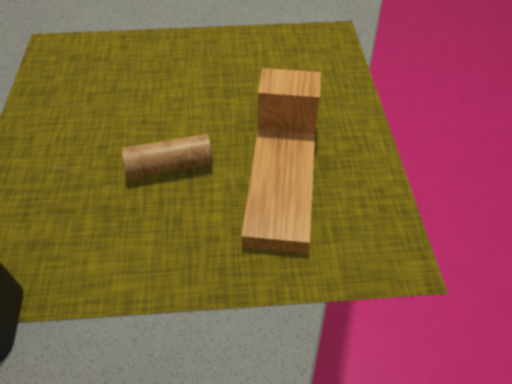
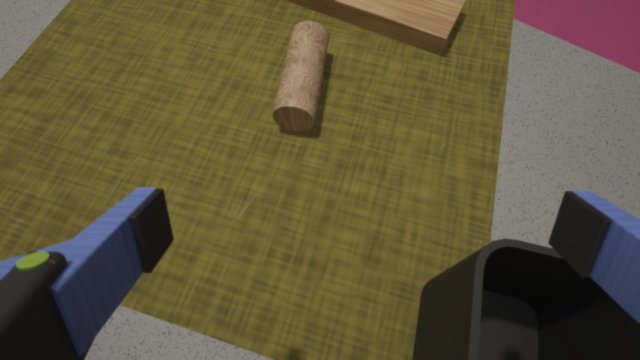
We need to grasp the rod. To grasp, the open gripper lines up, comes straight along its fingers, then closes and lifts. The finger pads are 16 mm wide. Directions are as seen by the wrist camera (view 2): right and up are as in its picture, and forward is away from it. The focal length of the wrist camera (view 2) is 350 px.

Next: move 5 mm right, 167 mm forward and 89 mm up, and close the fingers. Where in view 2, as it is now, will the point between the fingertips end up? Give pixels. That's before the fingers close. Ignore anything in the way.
[341, 74]

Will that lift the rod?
Yes

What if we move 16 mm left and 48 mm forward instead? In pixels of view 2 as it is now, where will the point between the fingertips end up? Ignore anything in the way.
[307, 203]

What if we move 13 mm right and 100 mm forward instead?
[364, 197]
